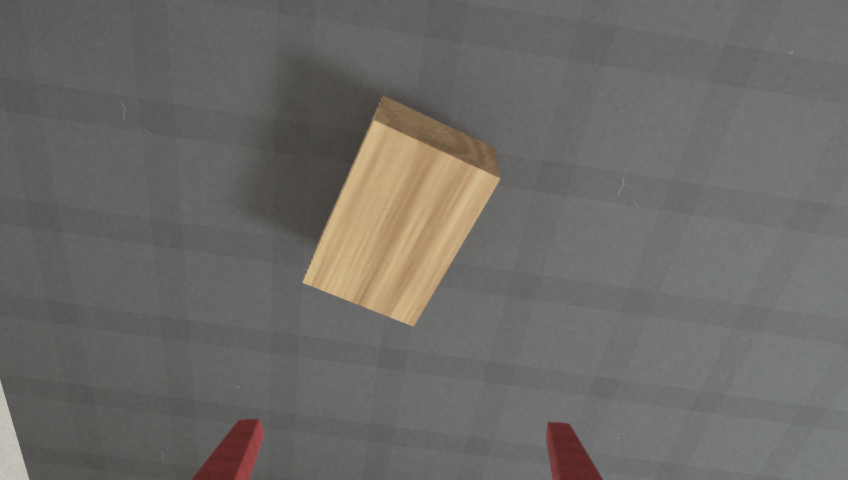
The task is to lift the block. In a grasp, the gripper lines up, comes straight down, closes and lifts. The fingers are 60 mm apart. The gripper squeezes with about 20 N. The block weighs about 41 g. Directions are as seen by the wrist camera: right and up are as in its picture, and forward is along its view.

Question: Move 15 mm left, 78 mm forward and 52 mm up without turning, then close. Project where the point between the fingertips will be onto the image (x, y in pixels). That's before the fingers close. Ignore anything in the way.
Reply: (366, 204)

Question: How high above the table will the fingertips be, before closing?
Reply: 9 mm

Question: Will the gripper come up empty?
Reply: Yes

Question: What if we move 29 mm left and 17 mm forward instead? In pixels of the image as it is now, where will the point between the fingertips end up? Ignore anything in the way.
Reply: (283, 405)

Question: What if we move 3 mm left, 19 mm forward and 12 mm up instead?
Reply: (393, 351)
